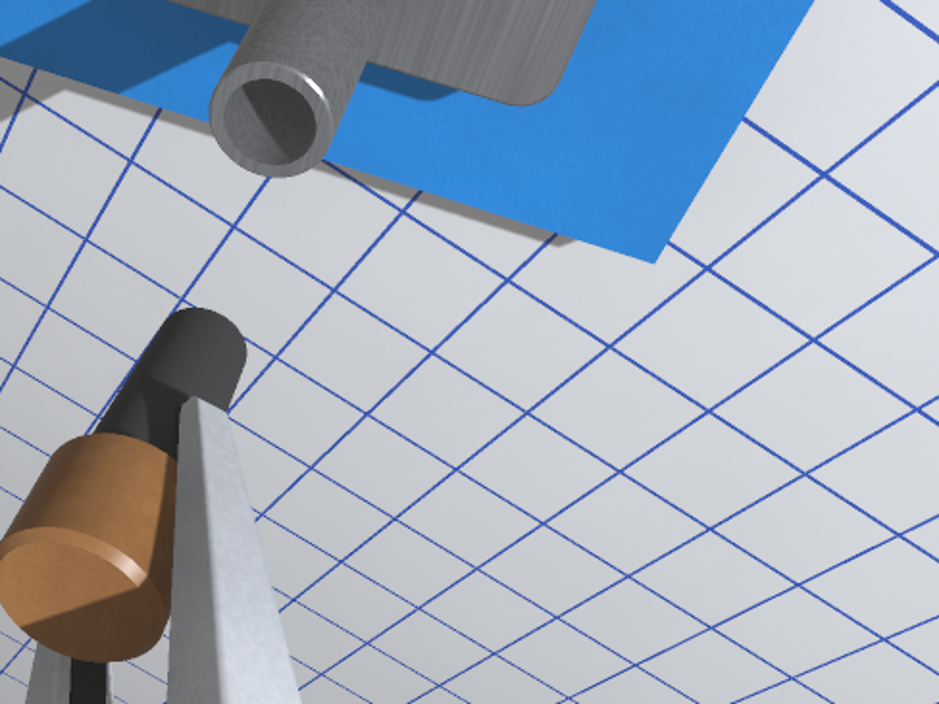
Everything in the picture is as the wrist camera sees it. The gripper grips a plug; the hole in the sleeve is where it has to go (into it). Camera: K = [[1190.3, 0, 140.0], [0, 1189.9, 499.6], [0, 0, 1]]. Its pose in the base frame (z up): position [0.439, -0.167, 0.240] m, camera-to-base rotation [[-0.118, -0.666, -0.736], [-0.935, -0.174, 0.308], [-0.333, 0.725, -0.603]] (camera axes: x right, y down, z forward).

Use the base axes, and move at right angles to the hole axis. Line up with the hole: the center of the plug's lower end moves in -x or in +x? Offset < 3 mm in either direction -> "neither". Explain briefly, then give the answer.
Move right ≈ -5.0 mm, along [-0.42, -0.91, 0.00]
Move away from the camera ≈ -4.1 mm, along [-0.91, 0.42, 0.00]
x: -5.0 × -0.42 + -4.1 × -0.91 = 5.8 mm
So: +x

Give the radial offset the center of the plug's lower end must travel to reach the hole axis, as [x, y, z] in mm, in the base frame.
[5.8, 2.9, 0.0]

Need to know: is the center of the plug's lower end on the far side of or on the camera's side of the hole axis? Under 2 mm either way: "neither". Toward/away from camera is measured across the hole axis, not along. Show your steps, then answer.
Tip at (202, 347), hole at (269, 123)
Gap along the axis ≈ 42.8 mm
Pushed straight in, it lands at (289, 160)
Its miss has a component of 24.1 px away from the camera
Scale that way ≈ 5.85 px/mm
Offset = 24.1 / 5.85 = 4.1 mm
So: far side

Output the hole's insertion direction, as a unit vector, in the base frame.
[0.00, 0.00, -1.00]

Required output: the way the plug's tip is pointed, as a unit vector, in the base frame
[-0.12, 0.03, -0.99]

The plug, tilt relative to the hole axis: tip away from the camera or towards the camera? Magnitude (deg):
away, 7 deg

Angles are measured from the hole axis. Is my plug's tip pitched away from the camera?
Yes.

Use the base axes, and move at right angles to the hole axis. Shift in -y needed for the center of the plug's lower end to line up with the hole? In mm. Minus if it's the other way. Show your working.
Move right ≈ -5.0 mm, along [-0.42, -0.91, 0.00]
Move away from the camera ≈ -4.1 mm, along [-0.91, 0.42, 0.00]
y: -5.0 × -0.91 + -4.1 × 0.42 = 2.8 mm
So: -2.8
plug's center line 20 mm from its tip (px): (153, 443)
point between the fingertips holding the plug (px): (140, 458)
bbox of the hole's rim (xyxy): [223, 79, 315, 165]
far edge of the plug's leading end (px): (186, 379)
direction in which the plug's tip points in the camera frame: [0.31, -0.64, 0.70]
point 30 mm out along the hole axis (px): (207, 246)
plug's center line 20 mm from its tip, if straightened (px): (150, 458)
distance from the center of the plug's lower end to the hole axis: 6.5 mm
